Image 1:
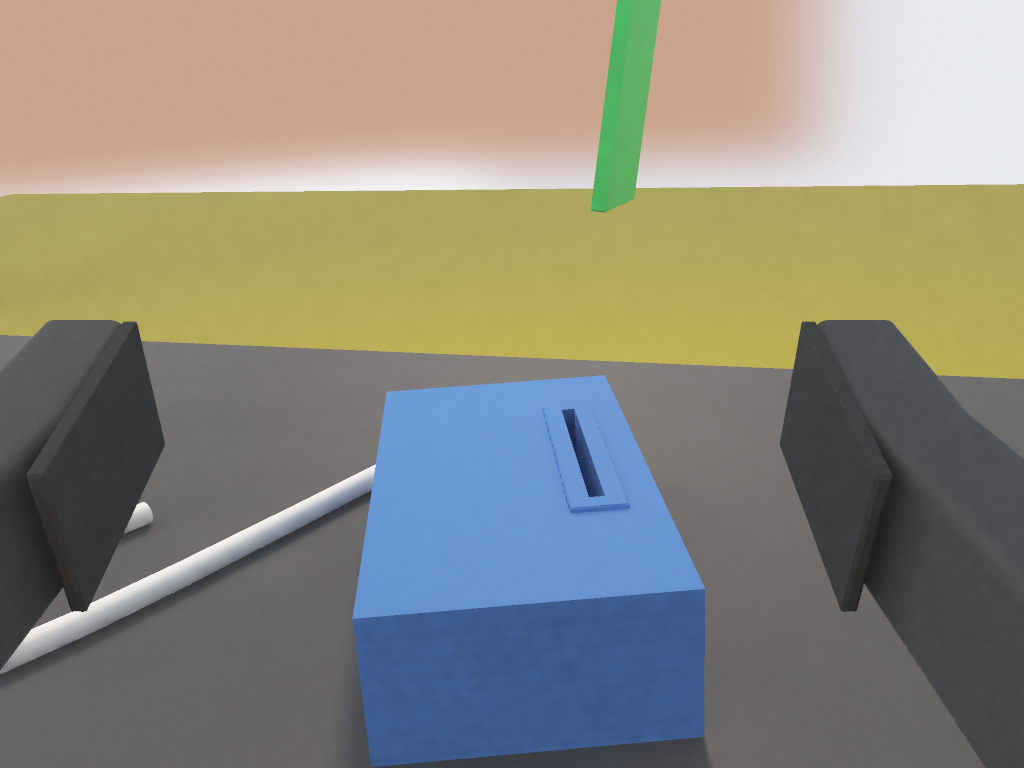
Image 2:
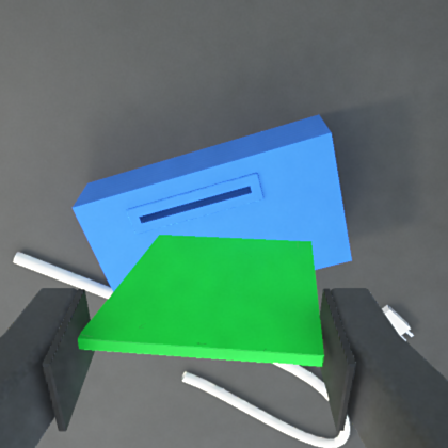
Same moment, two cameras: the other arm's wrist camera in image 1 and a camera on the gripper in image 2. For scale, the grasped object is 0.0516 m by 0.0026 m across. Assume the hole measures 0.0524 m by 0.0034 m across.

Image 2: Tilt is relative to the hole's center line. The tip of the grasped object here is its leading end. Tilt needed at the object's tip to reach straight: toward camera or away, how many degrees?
Toward, 8°
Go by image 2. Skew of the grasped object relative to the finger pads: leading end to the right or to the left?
Right
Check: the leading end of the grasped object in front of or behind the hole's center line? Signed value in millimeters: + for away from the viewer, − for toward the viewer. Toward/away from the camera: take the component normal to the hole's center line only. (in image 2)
-12.3
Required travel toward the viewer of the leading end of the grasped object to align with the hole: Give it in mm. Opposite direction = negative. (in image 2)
-12.3
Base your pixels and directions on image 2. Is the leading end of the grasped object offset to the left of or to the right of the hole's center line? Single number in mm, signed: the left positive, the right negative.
-15.9
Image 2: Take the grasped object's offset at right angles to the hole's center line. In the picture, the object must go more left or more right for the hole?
More left
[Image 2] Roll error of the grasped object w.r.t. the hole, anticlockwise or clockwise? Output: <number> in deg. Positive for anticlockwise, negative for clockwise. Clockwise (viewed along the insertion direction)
-16
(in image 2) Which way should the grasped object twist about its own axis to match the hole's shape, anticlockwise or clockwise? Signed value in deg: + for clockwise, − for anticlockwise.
-16
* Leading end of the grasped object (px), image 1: (614, 204)
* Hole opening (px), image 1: (580, 448)
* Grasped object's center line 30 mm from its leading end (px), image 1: (635, 46)
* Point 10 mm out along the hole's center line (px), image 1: (579, 408)
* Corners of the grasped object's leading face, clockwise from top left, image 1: (590, 210), (622, 198), (634, 199), (605, 212)
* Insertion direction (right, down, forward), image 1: [0.06, 0.94, 0.33]
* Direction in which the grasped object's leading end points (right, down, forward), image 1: [-0.11, 0.96, 0.24]
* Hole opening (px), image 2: (194, 205)
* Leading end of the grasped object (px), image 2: (234, 241)
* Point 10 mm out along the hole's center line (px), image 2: (193, 214)
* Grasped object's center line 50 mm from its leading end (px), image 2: (213, 303)
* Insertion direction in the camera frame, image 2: [0.00, -0.57, 0.82]
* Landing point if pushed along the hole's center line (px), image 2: (231, 180)
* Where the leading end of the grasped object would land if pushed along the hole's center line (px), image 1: (621, 479)
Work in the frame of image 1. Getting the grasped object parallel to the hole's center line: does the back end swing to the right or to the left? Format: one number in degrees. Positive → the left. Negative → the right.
9
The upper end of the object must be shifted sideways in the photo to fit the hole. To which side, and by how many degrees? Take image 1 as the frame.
Left, 9°
